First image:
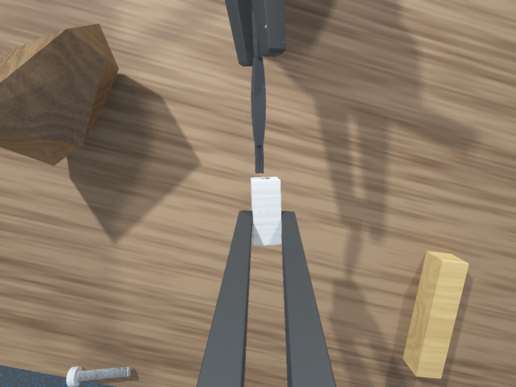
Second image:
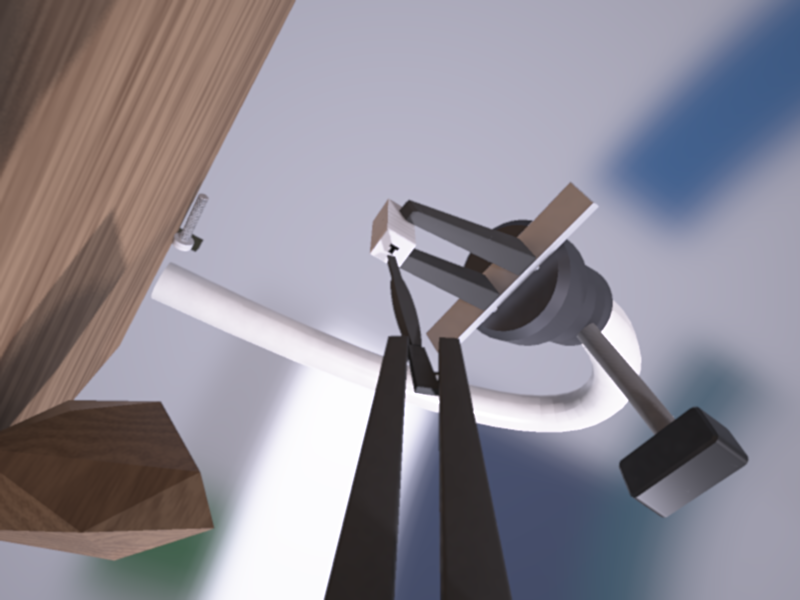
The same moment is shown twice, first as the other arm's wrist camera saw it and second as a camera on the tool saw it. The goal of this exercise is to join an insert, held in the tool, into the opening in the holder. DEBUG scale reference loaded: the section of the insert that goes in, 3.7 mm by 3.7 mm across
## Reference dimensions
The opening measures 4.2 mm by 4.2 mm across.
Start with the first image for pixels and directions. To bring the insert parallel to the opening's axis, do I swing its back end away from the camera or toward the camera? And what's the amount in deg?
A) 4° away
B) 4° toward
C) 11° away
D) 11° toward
C

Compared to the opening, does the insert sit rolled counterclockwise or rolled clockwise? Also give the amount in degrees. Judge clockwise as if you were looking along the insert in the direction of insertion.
Unclear from this view: somewhere between 11° clockwise and 18° counterclockwise. I'd look again from closer, or from another side.

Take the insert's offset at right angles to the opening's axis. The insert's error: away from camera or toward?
Toward the camera.

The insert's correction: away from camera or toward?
Away from the camera.

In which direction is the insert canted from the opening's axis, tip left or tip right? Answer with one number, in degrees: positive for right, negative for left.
-1

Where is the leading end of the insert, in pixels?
(259, 172)

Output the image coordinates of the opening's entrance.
(264, 178)

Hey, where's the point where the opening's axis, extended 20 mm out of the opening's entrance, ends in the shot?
(263, 138)

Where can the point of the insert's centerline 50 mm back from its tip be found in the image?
(258, 66)

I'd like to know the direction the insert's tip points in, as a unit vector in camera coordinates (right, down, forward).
[0.02, 0.94, 0.33]

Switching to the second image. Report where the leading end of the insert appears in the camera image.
(390, 258)

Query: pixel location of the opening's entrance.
(392, 249)

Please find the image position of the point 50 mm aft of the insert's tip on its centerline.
(413, 340)

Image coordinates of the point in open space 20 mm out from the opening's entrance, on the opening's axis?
(392, 273)

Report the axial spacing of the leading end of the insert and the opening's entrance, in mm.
3.0 mm

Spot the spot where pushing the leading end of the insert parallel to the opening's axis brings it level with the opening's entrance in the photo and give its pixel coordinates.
(390, 255)

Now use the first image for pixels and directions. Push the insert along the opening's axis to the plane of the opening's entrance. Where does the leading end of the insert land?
(259, 178)

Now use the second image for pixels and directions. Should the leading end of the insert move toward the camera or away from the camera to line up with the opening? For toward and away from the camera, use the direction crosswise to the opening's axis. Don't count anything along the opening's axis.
toward

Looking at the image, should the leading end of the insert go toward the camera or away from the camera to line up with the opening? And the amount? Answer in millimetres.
toward, 2.7 mm
